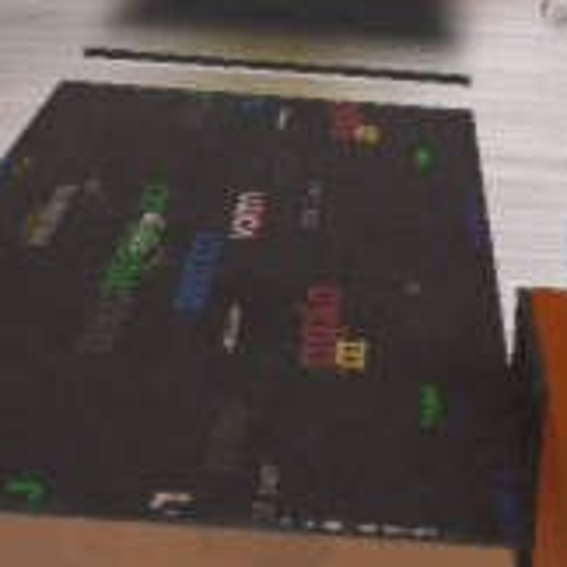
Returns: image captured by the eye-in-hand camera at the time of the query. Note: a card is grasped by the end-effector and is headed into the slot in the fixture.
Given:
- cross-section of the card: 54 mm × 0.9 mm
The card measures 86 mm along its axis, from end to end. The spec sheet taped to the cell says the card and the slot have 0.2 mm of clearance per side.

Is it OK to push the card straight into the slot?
Yes. It's lined up and straight, so slide it straight in.
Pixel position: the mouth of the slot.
(276, 67)
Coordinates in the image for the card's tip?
(267, 97)
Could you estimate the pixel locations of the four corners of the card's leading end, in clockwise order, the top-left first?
(72, 79), (462, 108), (462, 115), (72, 86)
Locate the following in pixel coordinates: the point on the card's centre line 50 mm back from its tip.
(216, 275)
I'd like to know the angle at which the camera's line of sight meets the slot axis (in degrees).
18°
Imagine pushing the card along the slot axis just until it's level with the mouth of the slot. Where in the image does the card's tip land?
(276, 68)
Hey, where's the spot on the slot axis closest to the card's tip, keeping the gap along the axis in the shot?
(267, 96)
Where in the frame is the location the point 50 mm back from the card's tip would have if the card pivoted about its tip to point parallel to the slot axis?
(216, 277)
